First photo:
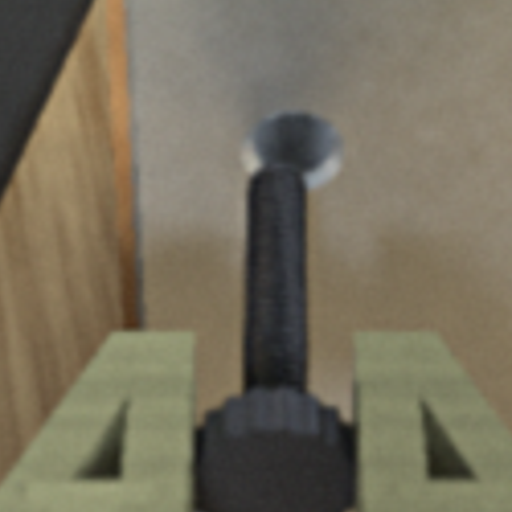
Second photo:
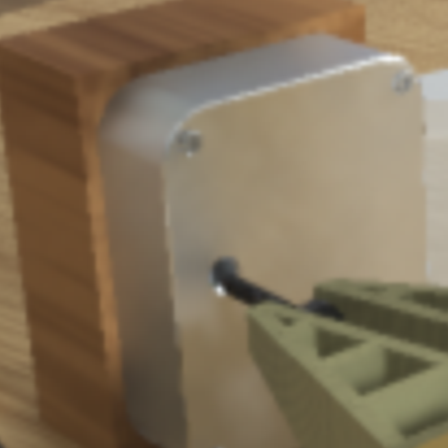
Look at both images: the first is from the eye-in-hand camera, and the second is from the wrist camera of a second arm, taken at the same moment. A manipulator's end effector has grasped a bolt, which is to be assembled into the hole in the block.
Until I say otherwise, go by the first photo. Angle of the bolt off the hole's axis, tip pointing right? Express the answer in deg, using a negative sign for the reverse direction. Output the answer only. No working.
0

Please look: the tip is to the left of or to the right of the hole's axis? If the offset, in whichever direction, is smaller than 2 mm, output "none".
none

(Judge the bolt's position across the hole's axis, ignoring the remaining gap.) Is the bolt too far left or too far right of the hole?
left

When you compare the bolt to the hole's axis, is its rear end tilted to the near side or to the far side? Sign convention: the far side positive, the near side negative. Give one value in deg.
0

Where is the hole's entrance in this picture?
(293, 151)

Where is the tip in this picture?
(276, 184)

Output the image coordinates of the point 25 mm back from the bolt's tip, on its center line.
(274, 466)

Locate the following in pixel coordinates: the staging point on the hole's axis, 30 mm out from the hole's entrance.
(295, 487)

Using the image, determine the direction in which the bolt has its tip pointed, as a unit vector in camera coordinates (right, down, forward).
[0.01, -0.59, 0.80]

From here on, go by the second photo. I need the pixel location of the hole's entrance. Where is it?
(224, 274)

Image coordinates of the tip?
(229, 283)

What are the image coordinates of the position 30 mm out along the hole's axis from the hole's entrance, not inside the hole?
(329, 327)

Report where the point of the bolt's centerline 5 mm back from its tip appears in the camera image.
(246, 292)

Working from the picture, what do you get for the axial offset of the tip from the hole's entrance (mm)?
2.9 mm

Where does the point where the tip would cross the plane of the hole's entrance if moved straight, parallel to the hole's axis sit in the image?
(220, 278)

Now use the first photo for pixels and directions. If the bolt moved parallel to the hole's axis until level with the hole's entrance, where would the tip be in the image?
(276, 157)
